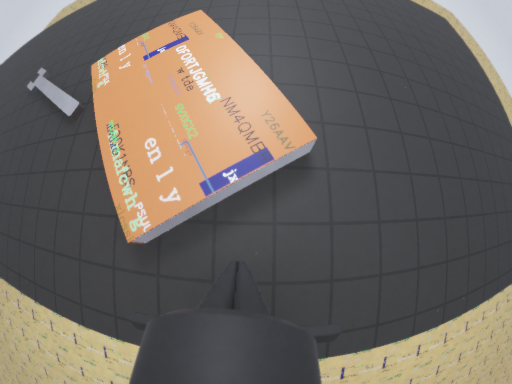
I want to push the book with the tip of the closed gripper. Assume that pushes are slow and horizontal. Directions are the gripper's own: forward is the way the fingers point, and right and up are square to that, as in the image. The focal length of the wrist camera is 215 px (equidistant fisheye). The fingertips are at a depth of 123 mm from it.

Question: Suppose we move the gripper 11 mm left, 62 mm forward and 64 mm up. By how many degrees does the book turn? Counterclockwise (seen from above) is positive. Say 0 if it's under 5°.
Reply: 10

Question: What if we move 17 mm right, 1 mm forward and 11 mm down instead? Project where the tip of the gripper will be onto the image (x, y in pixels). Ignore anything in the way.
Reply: (265, 274)

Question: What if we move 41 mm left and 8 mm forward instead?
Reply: (176, 250)

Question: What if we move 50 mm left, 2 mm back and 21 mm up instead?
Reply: (150, 234)
